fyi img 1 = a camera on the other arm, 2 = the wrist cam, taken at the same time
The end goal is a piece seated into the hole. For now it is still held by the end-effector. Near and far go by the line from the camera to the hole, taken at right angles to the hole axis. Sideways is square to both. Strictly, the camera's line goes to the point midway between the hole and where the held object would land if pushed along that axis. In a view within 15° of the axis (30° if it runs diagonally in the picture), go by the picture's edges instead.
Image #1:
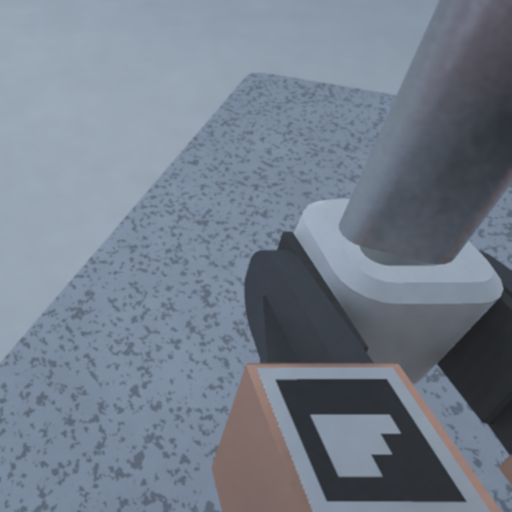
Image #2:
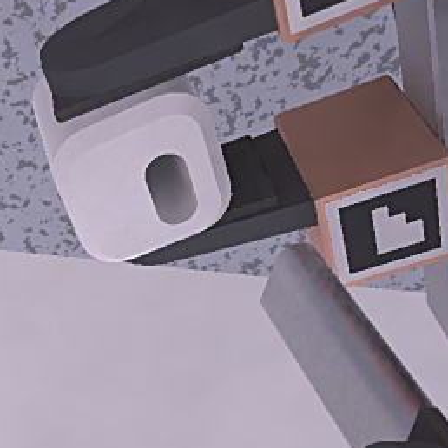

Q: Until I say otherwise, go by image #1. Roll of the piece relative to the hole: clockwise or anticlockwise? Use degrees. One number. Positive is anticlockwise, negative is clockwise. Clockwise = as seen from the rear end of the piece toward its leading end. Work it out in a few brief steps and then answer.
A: Across its leading end, its midline runs from (339, 224) to (455, 252)
Matched to the hole, that would run from (343, 241) to (447, 234)
So it's rolled about 27° clockwise
Answer: -27
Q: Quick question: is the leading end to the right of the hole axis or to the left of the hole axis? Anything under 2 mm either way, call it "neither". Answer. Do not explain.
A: neither
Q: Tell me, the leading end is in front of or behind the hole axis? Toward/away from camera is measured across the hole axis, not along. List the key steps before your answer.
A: Image #1: leading end at (394, 238), hole at (401, 251)
Image #2: leading end at (287, 277), hole at (171, 190)
Let g be the gap along the axis, d the offset away from image #1's camera, and s the offset to the right in image #1
s ≈ -1.4 mm
In image #1 it looks 1.0 mm out along the axis: 0.8 g + 0.59 d + 0.01 s = 1.0
In image #2 it looks 16.6 mm out along the axis: 0.56 g - 0.65 d - 0.51 s = 16.6
Solving: g = 11.8 mm, d = -14.3 mm
Answer: In front
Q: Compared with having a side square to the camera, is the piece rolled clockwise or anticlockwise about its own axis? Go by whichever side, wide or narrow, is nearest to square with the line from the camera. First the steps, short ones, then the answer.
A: Across its leading end, its midline runs from (339, 224) to (455, 252)
Square to the camera, that would run from (342, 216) to (453, 262)
So it's rolled about 17° anticlockwise
Answer: Anticlockwise
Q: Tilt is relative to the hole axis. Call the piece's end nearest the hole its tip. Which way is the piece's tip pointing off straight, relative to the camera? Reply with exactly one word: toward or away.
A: away
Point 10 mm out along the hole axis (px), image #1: (437, 196)
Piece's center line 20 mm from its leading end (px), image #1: (492, 71)
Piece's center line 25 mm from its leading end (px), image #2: (388, 424)
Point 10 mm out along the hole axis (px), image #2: (191, 231)
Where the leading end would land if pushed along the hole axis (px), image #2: (257, 227)
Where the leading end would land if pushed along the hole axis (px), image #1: (353, 304)
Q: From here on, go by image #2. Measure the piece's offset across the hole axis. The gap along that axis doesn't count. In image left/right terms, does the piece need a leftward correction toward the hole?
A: Yes
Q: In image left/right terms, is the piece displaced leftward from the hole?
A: No
